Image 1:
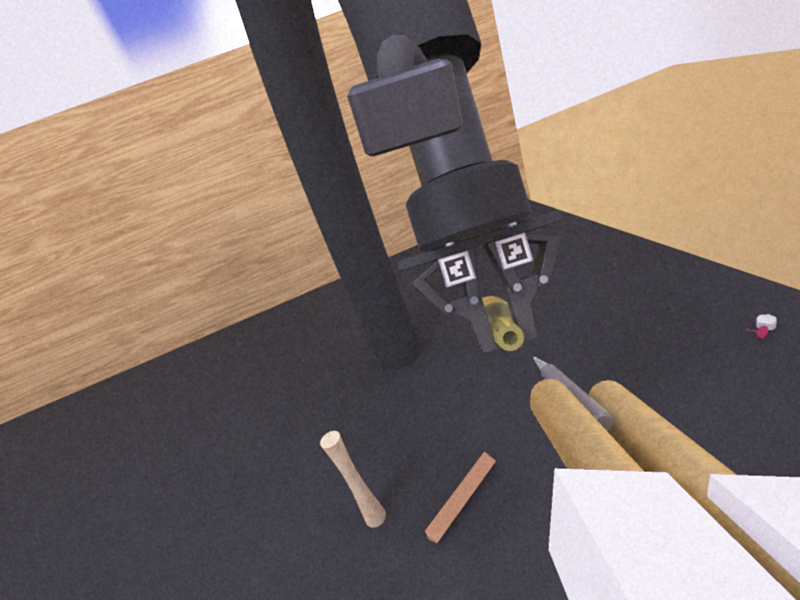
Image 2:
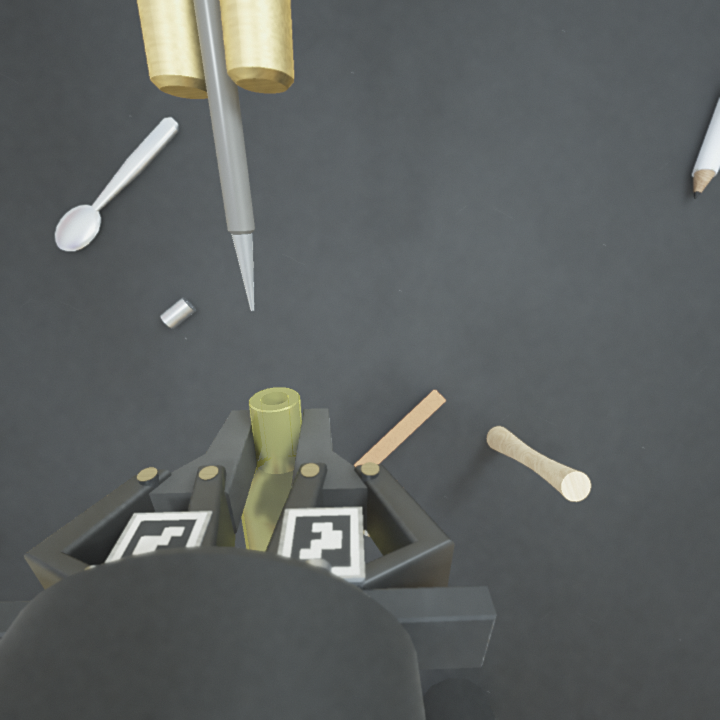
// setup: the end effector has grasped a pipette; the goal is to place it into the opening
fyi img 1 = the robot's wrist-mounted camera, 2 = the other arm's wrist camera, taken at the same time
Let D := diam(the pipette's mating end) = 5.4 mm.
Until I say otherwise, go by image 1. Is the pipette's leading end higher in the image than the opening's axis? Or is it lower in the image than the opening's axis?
lower
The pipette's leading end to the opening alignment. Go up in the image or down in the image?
up
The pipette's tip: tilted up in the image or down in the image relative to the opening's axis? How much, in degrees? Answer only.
1° down
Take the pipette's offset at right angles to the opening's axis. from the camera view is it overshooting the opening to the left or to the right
to the right
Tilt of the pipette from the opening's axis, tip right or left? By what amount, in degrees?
0°
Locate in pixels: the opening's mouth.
[510, 338]
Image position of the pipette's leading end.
[534, 358]
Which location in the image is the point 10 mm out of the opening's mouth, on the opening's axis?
[514, 342]
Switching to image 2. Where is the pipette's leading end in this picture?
[252, 310]
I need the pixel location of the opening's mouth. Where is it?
[274, 398]
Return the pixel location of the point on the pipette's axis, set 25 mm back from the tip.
[240, 218]
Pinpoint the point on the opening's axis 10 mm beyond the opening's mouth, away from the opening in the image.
[271, 367]
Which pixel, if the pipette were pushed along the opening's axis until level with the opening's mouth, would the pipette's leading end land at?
[261, 390]
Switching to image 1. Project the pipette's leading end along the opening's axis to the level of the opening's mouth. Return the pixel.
[521, 344]
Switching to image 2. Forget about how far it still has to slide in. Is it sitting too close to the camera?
No
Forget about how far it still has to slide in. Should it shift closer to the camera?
Yes
